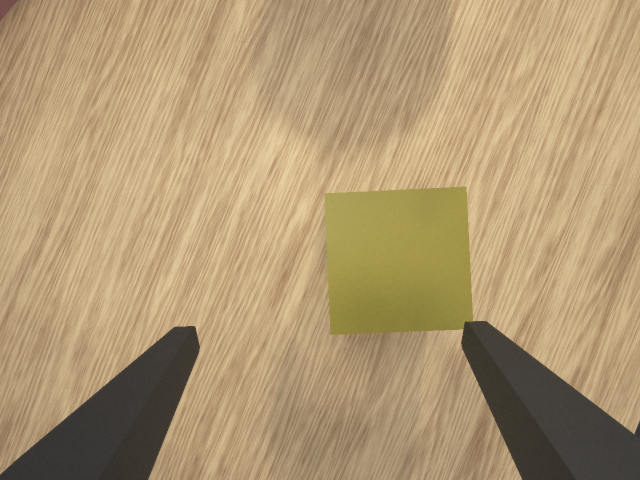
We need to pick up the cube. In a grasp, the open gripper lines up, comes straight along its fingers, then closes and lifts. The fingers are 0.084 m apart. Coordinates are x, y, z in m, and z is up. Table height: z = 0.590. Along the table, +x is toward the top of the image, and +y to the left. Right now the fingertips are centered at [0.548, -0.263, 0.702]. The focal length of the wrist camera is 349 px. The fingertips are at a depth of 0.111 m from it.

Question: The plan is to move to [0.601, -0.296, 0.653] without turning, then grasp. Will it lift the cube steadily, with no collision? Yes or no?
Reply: Yes

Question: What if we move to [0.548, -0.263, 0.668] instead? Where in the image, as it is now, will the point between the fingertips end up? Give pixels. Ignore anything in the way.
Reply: [328, 313]

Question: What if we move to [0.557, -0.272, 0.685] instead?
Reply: [351, 299]
